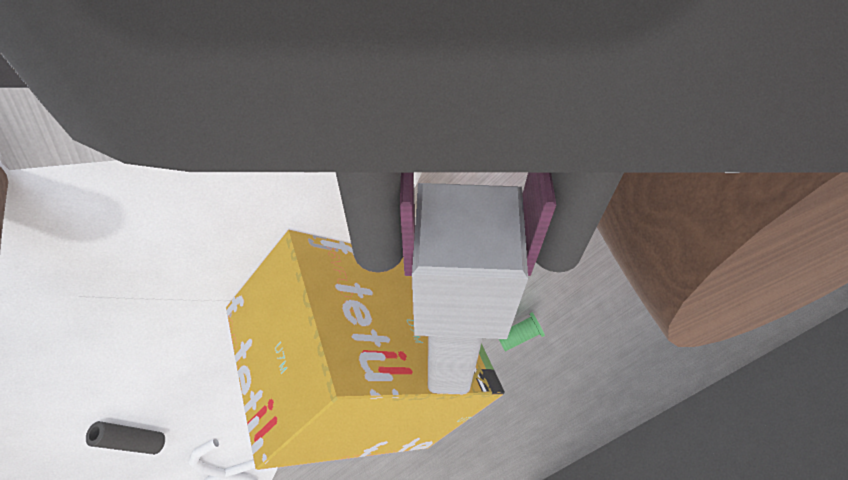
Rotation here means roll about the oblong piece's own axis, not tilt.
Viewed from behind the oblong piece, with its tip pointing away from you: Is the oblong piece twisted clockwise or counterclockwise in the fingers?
clockwise
